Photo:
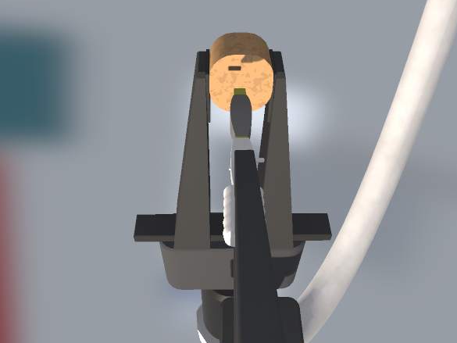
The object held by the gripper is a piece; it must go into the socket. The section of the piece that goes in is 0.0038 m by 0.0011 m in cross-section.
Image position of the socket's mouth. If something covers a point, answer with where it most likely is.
(234,68)

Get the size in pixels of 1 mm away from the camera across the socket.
2.7

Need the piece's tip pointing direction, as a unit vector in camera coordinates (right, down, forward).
[0.01, -0.68, 0.73]

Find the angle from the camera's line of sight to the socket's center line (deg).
29°

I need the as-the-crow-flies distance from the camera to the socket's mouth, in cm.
14.5 cm

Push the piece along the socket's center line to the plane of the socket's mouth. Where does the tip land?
(238,71)

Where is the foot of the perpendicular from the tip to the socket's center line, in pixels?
(235,86)

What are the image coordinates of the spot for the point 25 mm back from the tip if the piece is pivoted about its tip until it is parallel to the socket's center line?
(243,138)

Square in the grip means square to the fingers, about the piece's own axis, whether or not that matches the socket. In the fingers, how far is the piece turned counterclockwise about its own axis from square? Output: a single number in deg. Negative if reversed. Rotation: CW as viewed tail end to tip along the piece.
0

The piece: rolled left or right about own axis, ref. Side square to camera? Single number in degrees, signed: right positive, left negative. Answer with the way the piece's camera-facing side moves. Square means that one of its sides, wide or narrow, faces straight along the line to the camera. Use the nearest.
4

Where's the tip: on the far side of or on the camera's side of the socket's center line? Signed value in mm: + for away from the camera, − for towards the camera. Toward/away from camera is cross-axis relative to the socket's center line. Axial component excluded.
1.2
